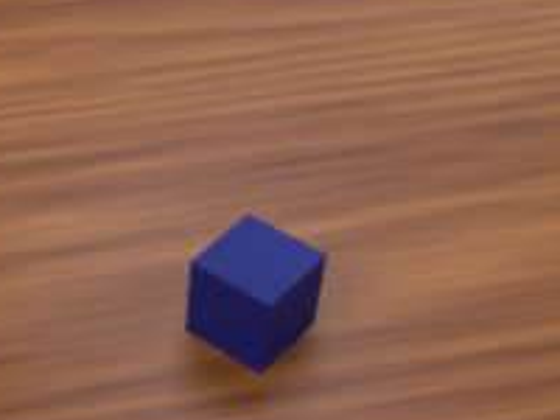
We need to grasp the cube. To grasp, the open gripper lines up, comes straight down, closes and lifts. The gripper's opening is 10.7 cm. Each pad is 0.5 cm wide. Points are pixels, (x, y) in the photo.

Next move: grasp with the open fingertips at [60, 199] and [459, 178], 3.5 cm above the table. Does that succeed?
No.
